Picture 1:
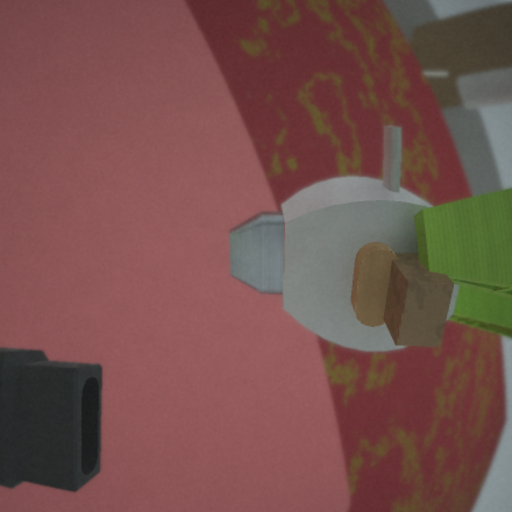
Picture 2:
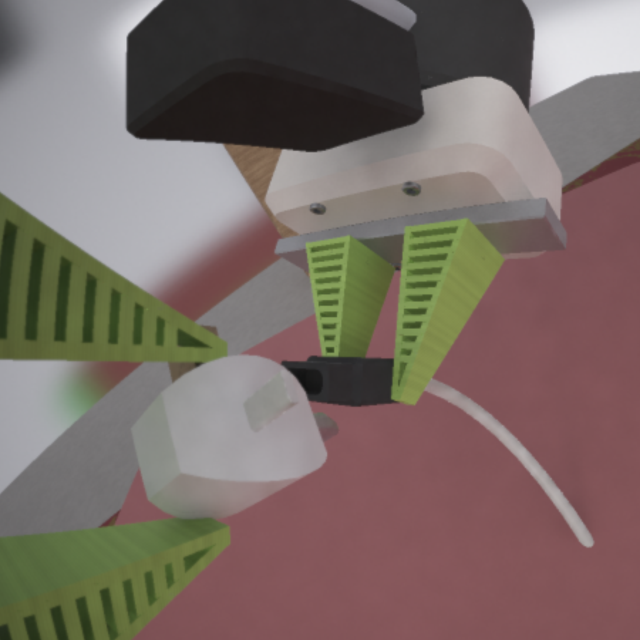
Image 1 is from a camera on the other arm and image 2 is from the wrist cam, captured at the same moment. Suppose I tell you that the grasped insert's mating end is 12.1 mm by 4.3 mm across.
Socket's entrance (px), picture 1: (90, 426)
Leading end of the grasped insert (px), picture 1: (230, 252)
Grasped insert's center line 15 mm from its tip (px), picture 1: (332, 254)
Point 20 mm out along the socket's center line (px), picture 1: (236, 440)
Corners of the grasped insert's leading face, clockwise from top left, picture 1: (230, 227), (232, 271), (230, 278), (228, 232)
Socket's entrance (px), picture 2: (302, 381)
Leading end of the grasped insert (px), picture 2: (325, 433)
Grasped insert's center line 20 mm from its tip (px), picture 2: (233, 442)
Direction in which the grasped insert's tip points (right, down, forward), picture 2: [0.54, 0.05, 0.84]
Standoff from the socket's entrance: 17.8 mm
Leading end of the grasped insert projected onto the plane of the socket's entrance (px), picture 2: (385, 425)
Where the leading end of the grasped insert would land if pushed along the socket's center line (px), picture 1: (115, 254)

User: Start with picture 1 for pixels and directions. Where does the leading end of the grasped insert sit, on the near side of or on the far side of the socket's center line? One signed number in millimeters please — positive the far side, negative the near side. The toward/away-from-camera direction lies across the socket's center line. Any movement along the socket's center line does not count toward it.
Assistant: 7.3

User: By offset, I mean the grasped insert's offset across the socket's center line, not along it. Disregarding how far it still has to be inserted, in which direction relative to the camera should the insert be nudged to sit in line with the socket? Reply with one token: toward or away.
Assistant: toward

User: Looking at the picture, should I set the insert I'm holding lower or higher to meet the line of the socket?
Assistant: lower

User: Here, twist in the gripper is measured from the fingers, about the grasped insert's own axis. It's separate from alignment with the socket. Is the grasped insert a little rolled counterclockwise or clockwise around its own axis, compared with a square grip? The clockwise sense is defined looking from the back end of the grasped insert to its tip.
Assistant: Counterclockwise

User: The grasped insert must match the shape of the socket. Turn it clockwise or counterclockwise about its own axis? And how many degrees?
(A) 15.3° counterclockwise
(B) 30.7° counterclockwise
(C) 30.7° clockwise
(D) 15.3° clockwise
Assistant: C

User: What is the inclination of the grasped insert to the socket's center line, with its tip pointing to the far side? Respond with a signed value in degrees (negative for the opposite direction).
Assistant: 1.4

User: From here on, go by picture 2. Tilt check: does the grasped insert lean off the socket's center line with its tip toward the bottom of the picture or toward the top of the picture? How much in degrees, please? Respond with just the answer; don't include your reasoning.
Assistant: 1.4° down

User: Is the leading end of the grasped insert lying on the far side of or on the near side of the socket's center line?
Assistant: Near side

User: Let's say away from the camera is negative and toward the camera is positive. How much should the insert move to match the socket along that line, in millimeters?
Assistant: -24.0 mm
